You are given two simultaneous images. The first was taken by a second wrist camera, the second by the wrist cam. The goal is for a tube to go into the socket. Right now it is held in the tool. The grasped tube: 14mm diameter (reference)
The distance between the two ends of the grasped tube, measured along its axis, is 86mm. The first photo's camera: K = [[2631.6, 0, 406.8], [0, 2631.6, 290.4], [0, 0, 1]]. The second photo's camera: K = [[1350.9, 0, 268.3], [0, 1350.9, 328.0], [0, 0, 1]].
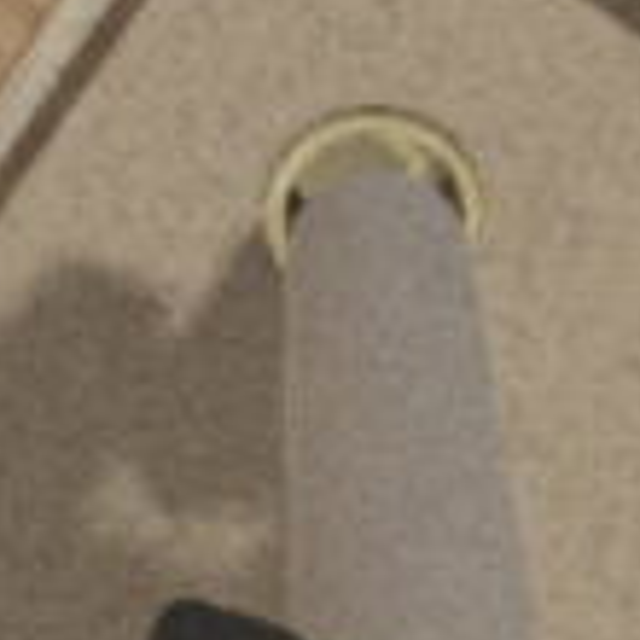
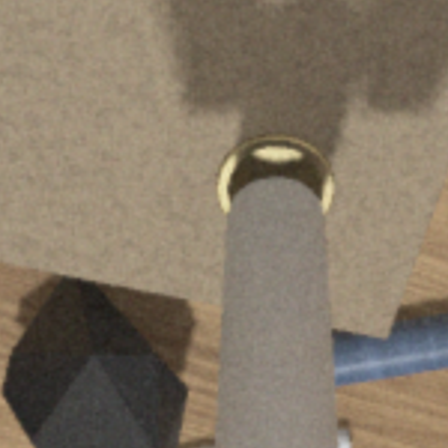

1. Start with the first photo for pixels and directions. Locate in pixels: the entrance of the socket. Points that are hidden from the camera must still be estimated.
(374, 216)

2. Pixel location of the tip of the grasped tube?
(377, 257)

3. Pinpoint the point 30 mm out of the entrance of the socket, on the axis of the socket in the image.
(387, 378)

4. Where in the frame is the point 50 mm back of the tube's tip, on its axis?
(406, 586)

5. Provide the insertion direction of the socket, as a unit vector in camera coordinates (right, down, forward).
[-0.04, -0.40, 0.92]

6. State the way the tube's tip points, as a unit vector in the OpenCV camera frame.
[-0.05, -0.40, 0.92]

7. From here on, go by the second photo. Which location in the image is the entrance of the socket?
(275, 190)

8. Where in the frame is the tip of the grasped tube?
(276, 220)

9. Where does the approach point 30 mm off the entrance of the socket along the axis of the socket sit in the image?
(276, 307)

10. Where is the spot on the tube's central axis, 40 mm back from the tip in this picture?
(276, 397)

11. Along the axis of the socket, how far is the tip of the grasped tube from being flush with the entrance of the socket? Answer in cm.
0.85 cm

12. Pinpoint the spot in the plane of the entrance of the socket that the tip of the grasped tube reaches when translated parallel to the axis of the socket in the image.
(275, 190)

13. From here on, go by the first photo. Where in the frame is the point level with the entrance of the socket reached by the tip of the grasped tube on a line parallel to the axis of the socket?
(373, 216)

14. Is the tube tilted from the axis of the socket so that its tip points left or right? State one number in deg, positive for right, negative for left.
0
